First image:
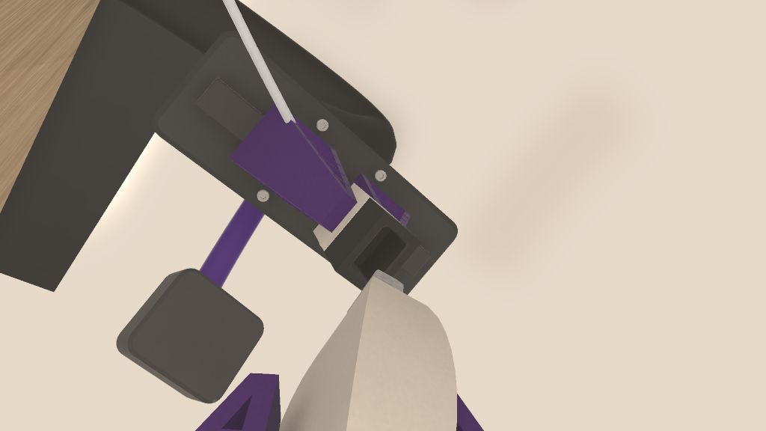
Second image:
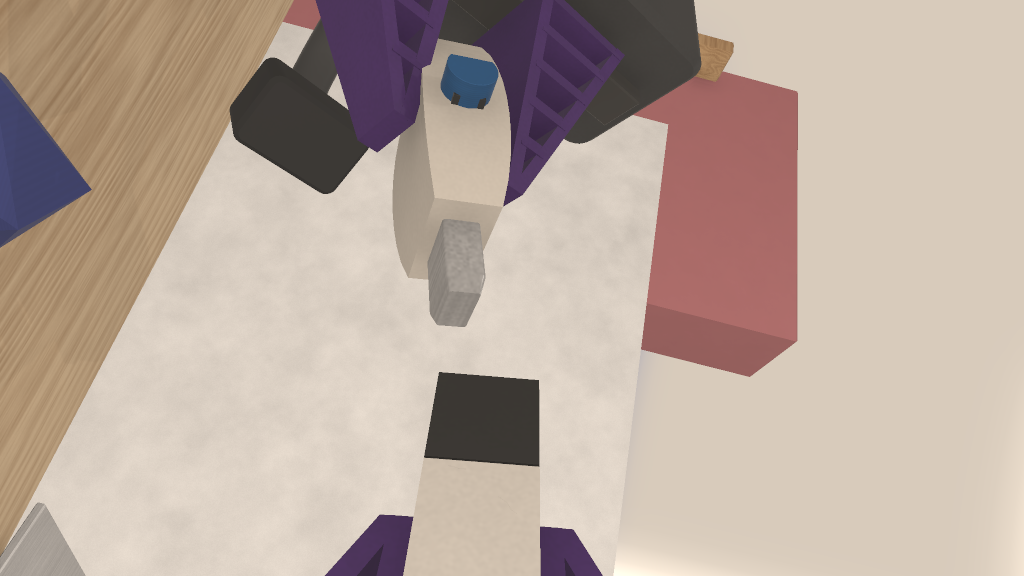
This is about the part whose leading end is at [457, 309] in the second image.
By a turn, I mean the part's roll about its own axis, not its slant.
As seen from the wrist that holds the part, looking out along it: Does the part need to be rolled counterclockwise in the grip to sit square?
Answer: Yes

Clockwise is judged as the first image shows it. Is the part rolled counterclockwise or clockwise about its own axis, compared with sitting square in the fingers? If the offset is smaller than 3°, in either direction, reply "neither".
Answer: Clockwise
